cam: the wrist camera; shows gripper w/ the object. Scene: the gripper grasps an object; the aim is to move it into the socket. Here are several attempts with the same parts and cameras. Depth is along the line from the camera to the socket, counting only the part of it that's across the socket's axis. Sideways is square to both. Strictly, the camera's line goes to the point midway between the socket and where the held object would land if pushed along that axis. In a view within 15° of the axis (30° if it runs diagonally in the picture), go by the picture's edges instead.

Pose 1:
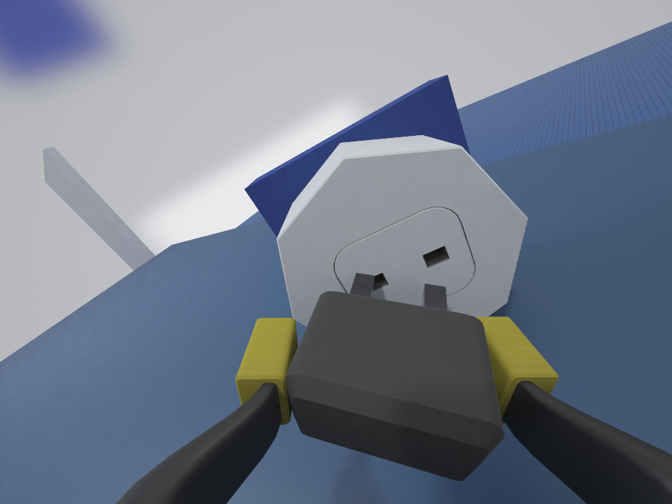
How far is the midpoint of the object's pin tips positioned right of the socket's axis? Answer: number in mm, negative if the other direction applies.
-3.4
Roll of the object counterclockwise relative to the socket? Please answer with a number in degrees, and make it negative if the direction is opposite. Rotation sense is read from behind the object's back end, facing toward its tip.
-27
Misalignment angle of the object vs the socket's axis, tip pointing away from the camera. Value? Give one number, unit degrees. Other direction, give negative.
-3
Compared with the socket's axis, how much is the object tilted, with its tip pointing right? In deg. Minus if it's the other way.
18
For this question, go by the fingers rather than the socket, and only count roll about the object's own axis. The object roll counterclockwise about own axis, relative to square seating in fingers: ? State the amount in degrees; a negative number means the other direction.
1
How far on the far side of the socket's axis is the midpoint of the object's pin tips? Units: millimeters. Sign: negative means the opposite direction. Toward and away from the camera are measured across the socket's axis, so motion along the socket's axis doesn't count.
0.3
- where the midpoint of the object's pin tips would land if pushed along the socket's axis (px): (395, 274)

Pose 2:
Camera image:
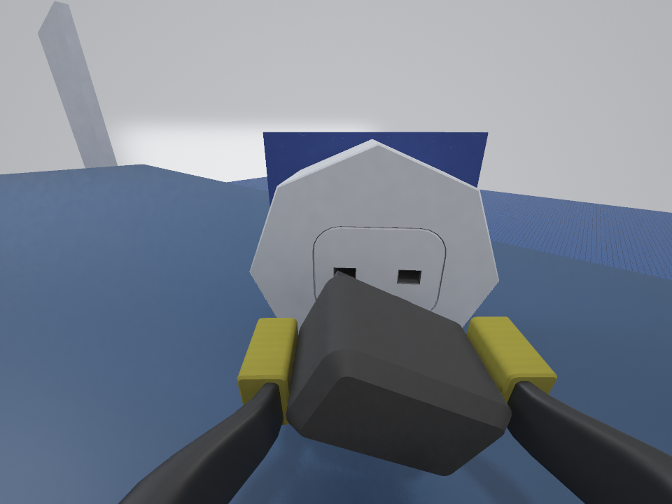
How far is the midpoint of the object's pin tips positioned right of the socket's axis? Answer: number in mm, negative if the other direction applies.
-2.1
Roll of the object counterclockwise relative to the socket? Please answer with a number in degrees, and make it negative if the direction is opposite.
-27
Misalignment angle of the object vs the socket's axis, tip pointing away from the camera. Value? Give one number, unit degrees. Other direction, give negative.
-4
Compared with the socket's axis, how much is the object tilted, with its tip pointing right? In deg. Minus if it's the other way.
-4
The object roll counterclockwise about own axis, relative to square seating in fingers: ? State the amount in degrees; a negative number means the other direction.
-27
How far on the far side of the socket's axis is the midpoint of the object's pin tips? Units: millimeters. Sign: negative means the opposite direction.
3.2
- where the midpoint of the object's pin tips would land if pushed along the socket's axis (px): (371, 284)

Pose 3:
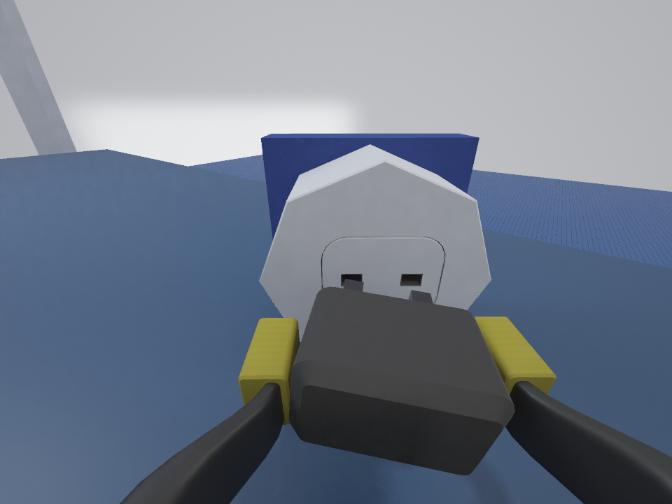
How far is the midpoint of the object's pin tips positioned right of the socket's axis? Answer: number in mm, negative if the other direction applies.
0.7
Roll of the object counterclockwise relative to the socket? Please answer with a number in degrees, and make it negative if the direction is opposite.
-6
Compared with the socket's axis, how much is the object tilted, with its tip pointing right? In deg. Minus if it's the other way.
8
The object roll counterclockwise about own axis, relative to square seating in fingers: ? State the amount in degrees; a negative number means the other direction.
-6
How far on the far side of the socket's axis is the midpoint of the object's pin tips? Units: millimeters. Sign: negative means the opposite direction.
-2.0
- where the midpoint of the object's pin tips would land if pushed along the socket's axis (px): (381, 275)

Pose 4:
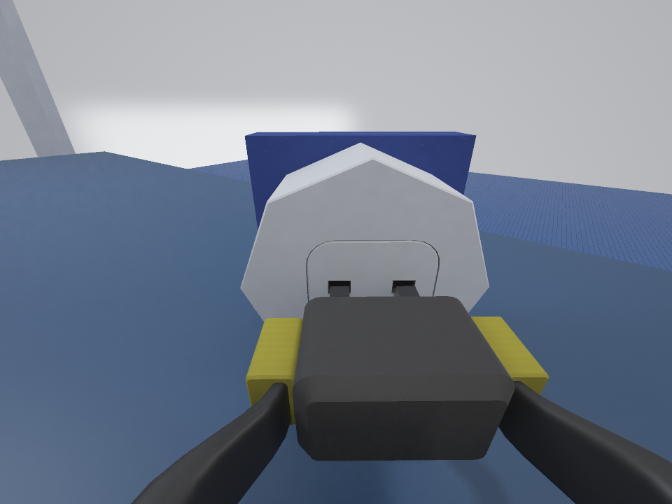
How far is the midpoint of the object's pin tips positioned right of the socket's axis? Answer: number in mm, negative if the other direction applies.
0.0
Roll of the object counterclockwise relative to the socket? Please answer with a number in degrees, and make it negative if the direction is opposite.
0
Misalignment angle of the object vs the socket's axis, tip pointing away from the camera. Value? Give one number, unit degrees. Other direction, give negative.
0
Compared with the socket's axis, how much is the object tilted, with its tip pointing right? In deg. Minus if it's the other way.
0
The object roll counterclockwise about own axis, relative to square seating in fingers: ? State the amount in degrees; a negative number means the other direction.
0
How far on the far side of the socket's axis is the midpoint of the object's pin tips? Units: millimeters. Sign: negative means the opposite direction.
0.0
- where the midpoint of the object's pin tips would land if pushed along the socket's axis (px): (371, 287)

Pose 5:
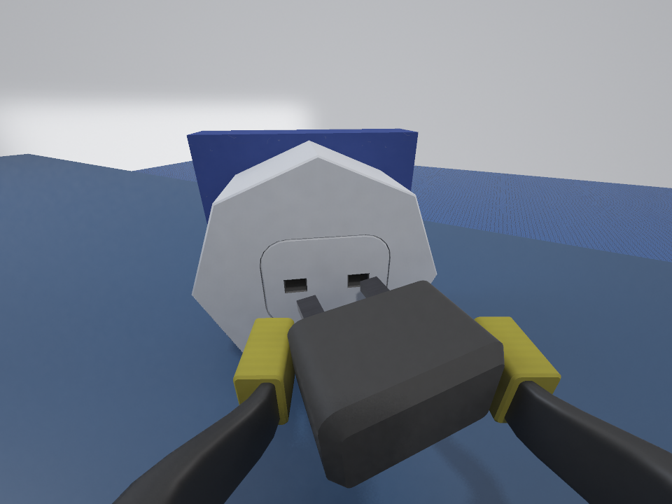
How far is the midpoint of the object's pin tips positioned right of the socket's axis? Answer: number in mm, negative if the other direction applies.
2.8
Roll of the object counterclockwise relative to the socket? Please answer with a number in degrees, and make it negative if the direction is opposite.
5
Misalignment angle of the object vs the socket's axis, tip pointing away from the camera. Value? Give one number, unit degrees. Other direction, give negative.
-3
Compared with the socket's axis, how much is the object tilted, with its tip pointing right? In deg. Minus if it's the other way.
-13
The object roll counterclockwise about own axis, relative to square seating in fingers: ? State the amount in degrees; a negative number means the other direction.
4
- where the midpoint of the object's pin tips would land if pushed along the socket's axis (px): (335, 282)

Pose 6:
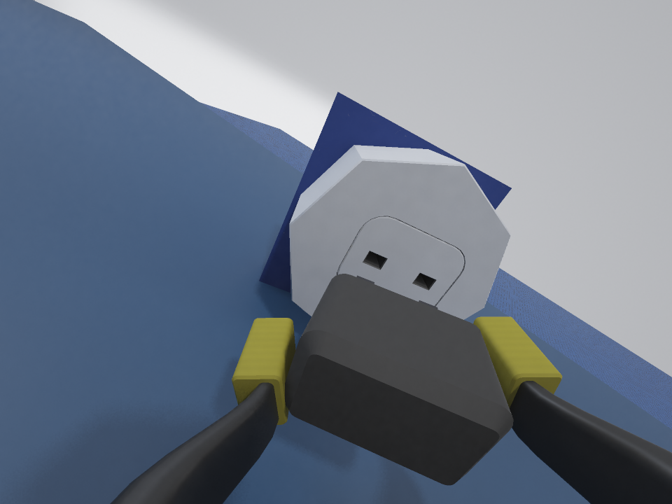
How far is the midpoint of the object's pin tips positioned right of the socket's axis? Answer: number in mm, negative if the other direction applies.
-4.8
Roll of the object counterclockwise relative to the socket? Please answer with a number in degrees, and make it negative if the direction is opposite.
9
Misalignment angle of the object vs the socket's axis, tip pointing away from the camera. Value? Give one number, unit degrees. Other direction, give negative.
9
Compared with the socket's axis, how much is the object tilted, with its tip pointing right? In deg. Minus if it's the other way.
11
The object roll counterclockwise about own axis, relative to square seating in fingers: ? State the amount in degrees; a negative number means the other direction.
-18
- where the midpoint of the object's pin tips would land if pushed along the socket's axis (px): (387, 273)

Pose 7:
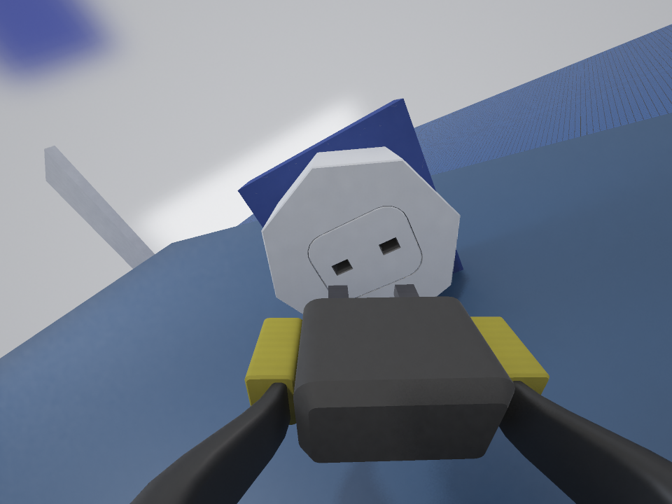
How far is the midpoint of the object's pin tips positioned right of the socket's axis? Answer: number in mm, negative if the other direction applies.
-0.6
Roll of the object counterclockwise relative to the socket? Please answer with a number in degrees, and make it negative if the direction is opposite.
-27
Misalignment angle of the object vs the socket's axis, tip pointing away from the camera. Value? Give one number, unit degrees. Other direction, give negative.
-2
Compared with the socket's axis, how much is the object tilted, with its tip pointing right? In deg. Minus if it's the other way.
-1
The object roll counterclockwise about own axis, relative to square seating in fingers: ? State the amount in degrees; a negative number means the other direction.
0
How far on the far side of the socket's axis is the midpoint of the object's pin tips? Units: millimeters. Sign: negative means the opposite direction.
-2.0
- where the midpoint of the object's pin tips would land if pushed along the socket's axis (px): (363, 253)

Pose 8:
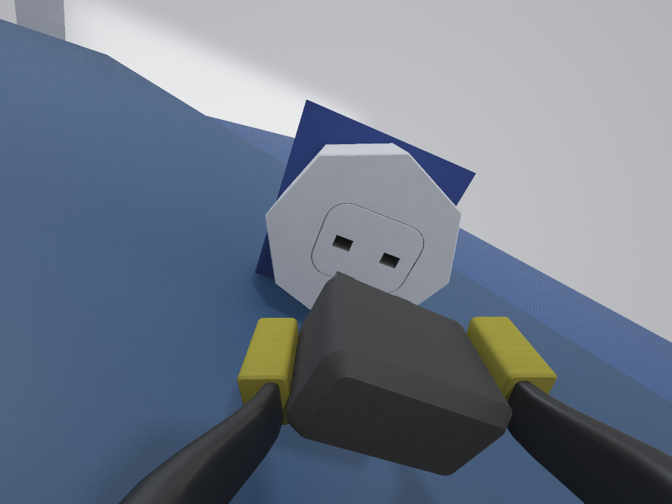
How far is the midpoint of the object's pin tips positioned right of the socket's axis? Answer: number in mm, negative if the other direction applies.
0.0
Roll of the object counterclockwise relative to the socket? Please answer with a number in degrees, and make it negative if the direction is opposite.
-5
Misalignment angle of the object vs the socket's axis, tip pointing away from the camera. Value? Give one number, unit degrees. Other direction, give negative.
-1
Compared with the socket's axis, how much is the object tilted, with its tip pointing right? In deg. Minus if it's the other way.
-2
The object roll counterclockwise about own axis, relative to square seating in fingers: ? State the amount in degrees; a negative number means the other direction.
-26
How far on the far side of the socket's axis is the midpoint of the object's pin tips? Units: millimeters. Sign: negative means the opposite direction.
0.1
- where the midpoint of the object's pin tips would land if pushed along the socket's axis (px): (366, 252)
